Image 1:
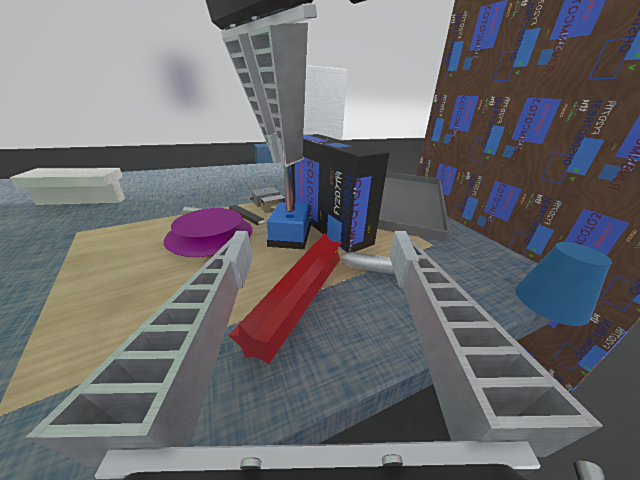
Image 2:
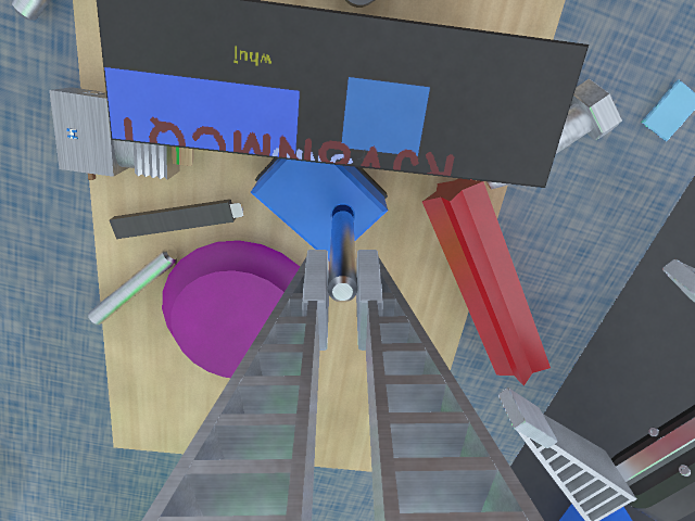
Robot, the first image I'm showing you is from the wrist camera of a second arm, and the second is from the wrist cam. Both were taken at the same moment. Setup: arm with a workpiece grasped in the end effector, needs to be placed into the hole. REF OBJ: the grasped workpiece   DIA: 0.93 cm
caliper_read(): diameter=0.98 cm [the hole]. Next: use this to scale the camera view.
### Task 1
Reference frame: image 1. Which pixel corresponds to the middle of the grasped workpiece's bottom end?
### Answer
x=290, y=210
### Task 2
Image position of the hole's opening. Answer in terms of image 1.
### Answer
x=290, y=215
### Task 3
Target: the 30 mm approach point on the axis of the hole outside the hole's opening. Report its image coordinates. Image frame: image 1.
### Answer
x=289, y=187
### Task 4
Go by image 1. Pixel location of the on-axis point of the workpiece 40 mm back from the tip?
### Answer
x=288, y=171
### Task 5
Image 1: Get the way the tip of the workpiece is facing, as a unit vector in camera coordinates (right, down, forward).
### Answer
[-0.04, 0.87, 0.49]
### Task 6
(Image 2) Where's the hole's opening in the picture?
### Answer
x=342, y=215
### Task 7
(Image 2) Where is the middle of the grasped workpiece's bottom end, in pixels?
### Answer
x=342, y=219
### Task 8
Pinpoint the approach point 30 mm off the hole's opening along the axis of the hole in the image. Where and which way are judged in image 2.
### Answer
x=342, y=241
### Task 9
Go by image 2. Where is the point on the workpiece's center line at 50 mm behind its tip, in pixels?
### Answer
x=342, y=272
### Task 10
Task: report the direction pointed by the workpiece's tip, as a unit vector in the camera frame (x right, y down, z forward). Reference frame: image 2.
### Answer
[-0.02, -0.42, 0.91]
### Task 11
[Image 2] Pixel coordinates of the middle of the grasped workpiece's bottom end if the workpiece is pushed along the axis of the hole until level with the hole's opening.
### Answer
x=342, y=215
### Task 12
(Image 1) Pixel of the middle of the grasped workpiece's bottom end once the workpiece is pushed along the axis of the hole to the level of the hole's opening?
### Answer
x=290, y=215
